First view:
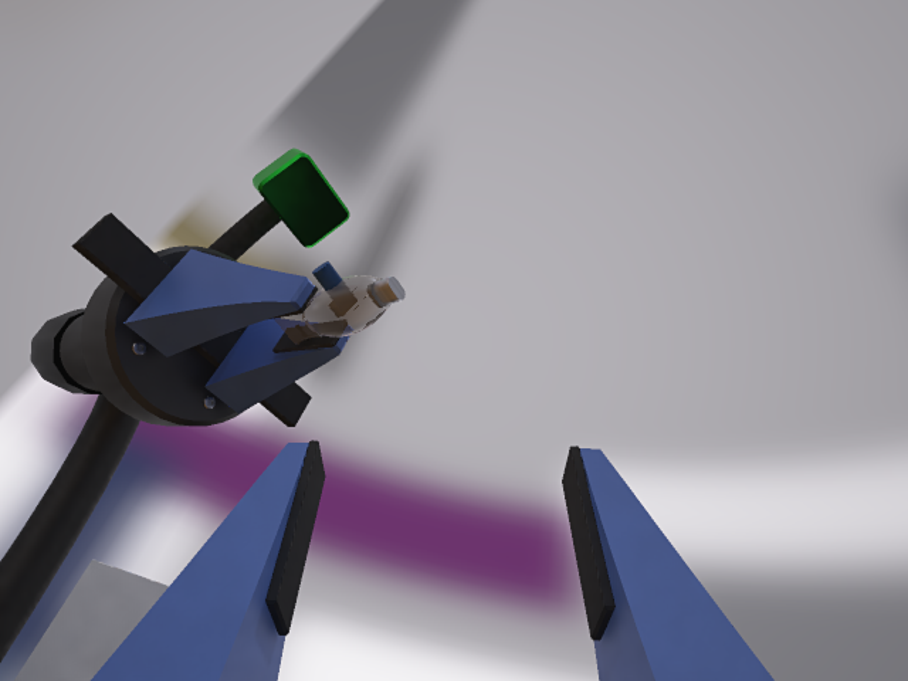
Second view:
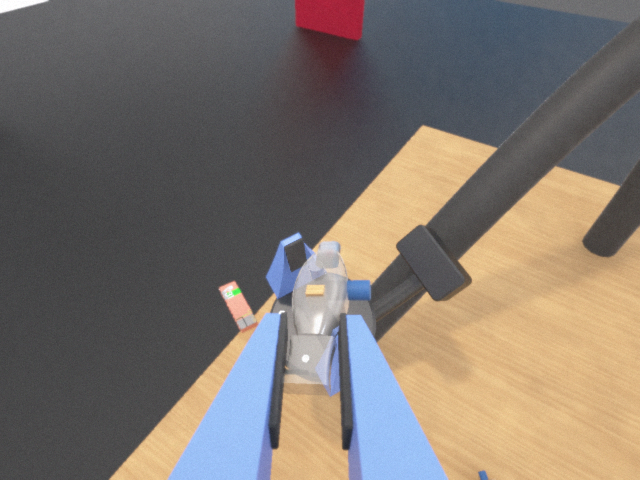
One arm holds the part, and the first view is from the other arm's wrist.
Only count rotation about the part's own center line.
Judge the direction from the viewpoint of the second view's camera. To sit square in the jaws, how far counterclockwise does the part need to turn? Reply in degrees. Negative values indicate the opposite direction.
-10.9
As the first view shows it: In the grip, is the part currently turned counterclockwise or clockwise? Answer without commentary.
clockwise
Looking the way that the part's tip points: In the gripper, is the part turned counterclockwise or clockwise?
counterclockwise
